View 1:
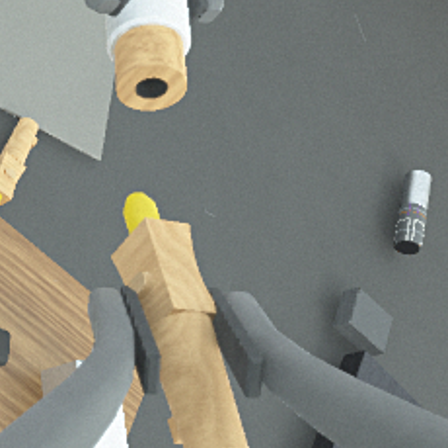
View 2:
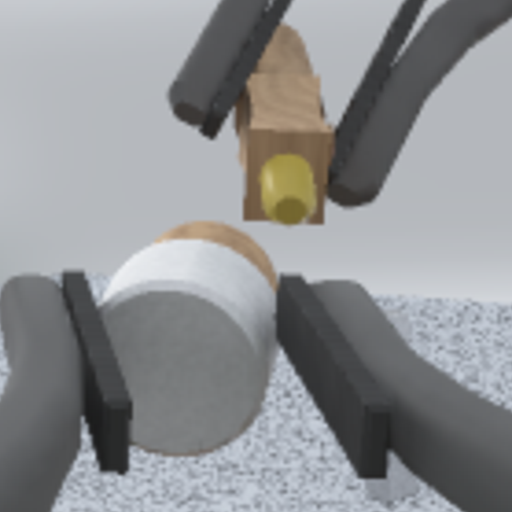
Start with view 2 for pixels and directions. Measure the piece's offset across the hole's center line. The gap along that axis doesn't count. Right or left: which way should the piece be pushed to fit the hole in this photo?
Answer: It should be pushed to the left.
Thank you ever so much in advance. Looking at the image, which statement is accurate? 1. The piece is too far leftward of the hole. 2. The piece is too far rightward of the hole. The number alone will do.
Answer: 2
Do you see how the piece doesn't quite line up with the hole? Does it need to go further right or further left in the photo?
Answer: It needs to go further left.
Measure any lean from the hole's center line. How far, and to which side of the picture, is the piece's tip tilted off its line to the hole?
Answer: 10° to the right
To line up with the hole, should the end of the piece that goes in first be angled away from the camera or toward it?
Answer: toward
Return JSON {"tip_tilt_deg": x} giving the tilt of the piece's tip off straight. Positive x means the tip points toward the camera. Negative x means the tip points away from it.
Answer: {"tip_tilt_deg": -6}
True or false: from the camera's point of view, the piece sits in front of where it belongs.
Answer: True
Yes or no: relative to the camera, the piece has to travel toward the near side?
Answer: No
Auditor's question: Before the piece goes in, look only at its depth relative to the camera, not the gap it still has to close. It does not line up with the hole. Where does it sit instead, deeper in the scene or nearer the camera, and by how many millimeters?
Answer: Nearer the camera, 2 mm
